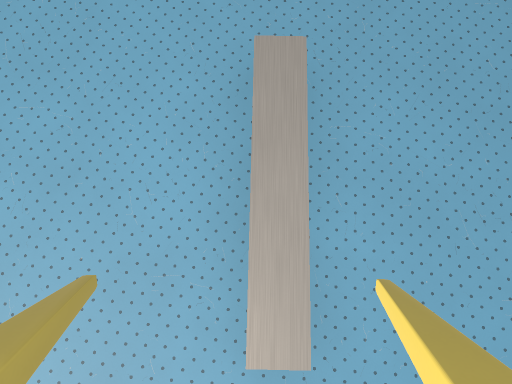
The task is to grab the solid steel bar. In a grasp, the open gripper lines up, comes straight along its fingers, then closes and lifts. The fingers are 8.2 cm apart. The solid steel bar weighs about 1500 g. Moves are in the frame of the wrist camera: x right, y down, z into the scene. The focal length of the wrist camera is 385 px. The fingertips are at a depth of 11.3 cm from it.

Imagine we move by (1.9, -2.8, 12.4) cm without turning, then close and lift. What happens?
It's held firmly, and lifts cleanly.

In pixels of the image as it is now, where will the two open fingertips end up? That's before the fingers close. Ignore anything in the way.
(210, 188) and (343, 190)

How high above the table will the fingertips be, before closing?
1.8 cm
